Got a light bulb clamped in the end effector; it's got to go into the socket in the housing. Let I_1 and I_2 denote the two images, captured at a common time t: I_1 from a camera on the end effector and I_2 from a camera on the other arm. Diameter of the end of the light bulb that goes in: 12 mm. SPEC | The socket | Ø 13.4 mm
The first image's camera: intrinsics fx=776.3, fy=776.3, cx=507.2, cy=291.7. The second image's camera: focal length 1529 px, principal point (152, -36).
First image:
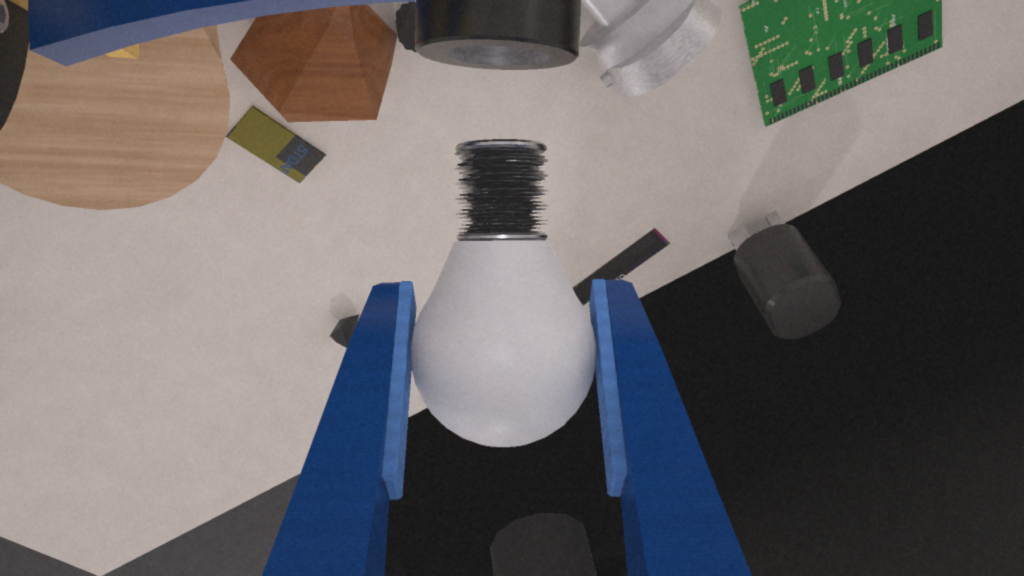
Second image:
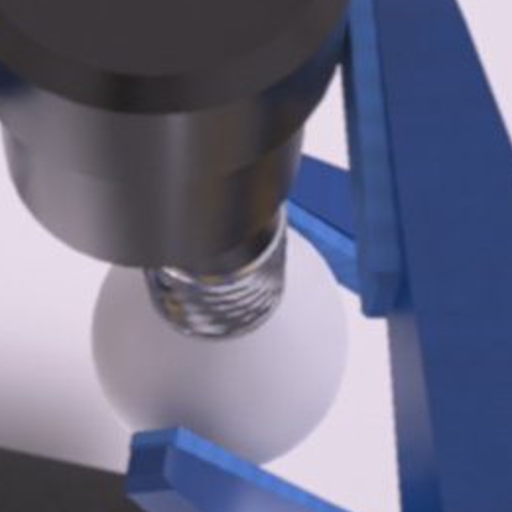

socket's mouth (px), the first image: (496, 56)
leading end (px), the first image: (501, 144)
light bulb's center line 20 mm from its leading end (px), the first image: (502, 304)
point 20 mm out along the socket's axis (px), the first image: (491, 211)
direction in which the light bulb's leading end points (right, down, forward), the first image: [-0.01, -1.00, -0.06]
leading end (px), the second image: (210, 210)
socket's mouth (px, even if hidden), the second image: (152, 135)
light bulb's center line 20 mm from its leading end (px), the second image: (217, 309)
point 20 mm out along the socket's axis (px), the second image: (152, 261)
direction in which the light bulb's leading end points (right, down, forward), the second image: [-0.06, -0.57, -0.82]
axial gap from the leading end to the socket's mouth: 1.16 cm
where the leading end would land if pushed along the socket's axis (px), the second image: (215, 133)
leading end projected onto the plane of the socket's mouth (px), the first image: (504, 50)
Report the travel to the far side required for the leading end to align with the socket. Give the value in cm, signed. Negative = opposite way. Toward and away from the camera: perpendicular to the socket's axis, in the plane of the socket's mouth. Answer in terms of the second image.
-0.04
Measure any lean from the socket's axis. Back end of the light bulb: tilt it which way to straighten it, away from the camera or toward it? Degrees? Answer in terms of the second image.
Toward the camera, 2°
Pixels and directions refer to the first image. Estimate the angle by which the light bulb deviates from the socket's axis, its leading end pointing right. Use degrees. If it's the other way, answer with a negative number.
-3
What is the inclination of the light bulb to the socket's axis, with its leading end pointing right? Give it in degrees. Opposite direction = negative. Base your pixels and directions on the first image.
-3
